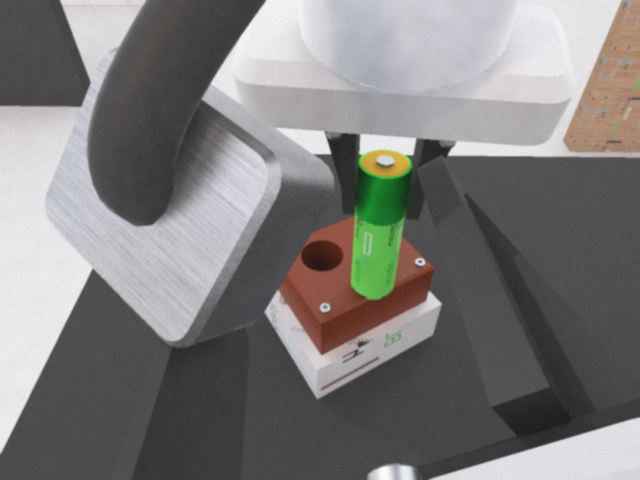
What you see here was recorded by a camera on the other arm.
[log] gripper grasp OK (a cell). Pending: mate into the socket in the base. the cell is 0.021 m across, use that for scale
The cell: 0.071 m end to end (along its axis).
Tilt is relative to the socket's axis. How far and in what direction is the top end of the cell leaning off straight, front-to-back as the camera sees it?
2.7° away from the camera

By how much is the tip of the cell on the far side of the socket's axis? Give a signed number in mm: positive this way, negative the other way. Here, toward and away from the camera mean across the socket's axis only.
-18.3

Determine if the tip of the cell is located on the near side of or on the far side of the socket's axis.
near side
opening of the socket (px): (322, 255)
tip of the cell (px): (372, 283)
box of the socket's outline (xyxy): [300, 240, 343, 271]
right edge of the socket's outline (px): (343, 256)
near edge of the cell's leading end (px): (372, 299)
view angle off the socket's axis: 43.0 deg
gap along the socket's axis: 1.1 mm
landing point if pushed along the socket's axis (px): (372, 285)
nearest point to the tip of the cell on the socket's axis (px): (322, 253)
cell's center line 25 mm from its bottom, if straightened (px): (376, 248)
